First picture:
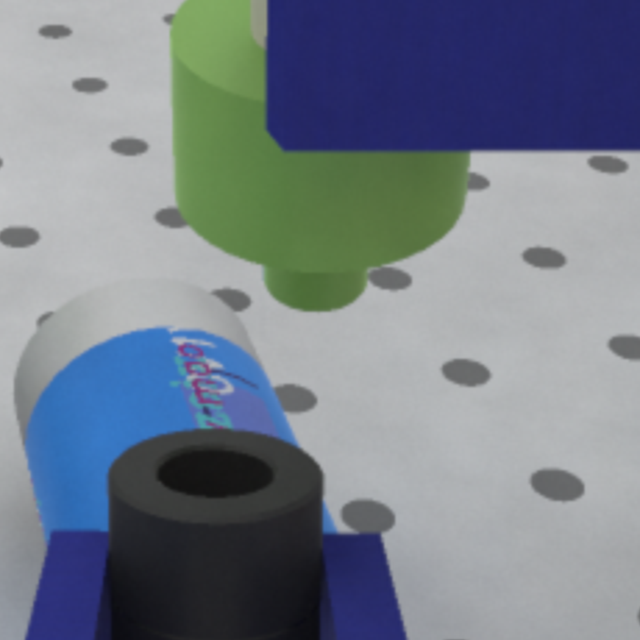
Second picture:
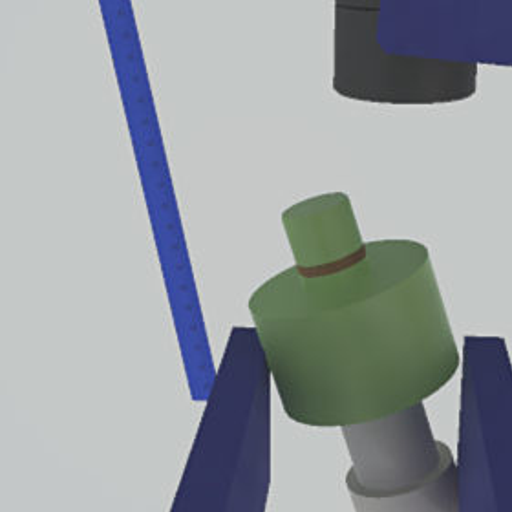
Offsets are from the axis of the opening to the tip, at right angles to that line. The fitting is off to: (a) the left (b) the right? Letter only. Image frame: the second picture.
a

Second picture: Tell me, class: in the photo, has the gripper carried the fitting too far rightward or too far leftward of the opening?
It has carried it too far leftward.

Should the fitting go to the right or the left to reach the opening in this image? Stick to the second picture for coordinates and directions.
The right

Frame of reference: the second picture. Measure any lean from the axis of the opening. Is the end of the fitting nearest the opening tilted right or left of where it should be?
left

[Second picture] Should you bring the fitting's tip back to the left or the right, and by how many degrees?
The right, 18°

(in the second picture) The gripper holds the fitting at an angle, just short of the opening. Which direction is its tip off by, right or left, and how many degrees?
Left, 18 degrees

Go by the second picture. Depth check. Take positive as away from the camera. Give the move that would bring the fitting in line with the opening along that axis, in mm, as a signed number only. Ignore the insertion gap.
+7
